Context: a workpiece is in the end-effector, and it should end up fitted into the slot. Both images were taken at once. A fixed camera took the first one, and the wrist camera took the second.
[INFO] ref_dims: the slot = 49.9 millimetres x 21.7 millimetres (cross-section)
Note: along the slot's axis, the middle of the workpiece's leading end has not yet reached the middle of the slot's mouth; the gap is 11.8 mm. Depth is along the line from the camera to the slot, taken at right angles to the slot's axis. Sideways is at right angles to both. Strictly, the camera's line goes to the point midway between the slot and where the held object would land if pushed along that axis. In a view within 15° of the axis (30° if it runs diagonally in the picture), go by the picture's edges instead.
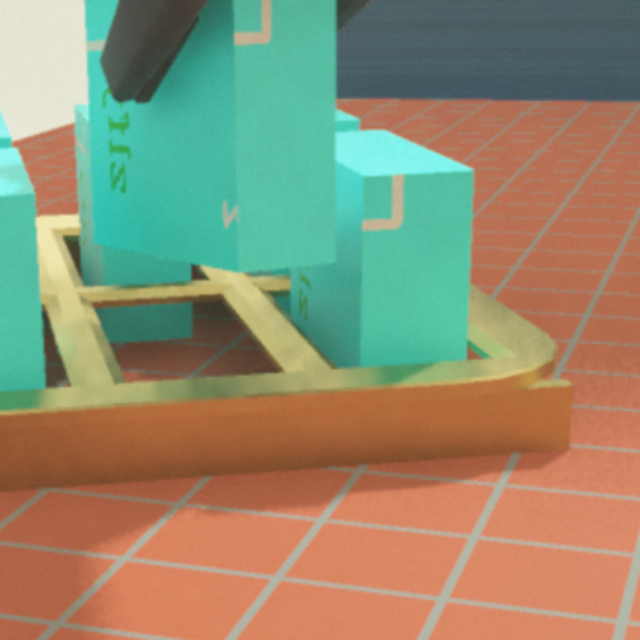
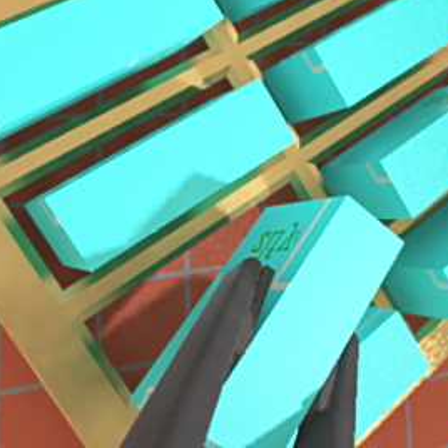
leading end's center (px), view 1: x=206, y=252
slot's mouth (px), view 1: x=179, y=327
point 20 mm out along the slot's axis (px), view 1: x=176, y=191
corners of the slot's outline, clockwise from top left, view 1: x=90, y=294, x=221, y=286, x=289, y=367, x=127, y=378
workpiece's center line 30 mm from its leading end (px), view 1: x=201, y=33
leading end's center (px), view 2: x=231, y=316
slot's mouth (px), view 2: x=223, y=286
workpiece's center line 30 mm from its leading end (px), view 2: x=297, y=323
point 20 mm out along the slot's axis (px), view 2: x=254, y=292
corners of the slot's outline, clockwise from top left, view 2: x=83, y=322, x=291, y=181, x=337, y=257, x=142, y=410
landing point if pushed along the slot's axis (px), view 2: x=214, y=312
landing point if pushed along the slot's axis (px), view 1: x=207, y=333
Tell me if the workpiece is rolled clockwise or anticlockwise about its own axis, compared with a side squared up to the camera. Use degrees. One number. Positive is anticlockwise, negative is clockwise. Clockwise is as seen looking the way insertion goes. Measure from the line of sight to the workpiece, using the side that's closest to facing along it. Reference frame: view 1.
+29
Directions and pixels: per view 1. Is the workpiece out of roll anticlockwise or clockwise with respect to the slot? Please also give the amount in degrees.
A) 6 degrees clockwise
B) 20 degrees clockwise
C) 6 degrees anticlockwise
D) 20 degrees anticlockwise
D
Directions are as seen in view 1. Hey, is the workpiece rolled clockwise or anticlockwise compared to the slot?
anticlockwise
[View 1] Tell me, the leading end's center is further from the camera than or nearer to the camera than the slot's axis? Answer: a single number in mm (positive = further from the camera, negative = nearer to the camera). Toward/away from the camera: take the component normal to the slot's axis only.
-3.6
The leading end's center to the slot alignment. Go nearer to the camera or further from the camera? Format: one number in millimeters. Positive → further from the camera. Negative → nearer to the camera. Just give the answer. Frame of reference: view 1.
+3.6
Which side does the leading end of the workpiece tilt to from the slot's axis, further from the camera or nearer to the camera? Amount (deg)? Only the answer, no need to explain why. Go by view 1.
nearer, 5 degrees
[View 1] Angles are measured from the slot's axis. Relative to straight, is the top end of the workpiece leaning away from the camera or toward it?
It leans 5 degrees away from the camera.
